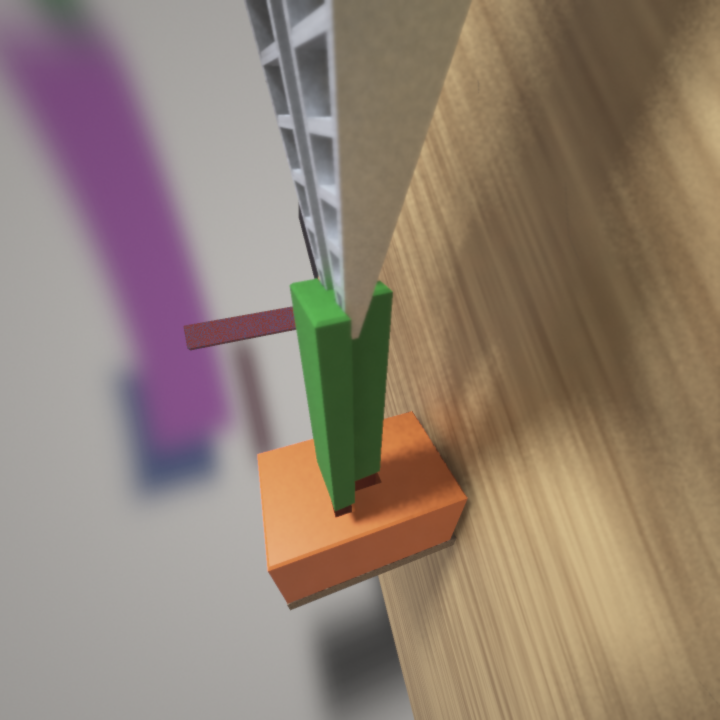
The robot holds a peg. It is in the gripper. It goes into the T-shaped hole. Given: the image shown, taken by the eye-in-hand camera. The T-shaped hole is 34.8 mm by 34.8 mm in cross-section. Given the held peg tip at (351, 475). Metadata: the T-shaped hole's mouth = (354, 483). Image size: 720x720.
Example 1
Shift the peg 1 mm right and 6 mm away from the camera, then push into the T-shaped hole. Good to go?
Not yet. Twist the peg 5° clockwise, as seen from its rear end. Then make that move, and guide it straight in.

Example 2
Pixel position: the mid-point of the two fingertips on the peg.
(343, 326)

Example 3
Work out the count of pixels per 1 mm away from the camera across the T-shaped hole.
1.4

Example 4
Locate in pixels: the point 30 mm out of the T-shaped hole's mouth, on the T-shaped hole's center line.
(352, 456)

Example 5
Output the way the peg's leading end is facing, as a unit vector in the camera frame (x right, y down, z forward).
[0.02, 0.78, 0.62]

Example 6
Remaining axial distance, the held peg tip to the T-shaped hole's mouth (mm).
20 mm

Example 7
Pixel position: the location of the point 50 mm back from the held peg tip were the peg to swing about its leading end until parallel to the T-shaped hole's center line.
(348, 421)

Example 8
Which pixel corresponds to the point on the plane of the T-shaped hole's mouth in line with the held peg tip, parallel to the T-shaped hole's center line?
(352, 492)

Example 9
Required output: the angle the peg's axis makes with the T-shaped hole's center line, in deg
1°
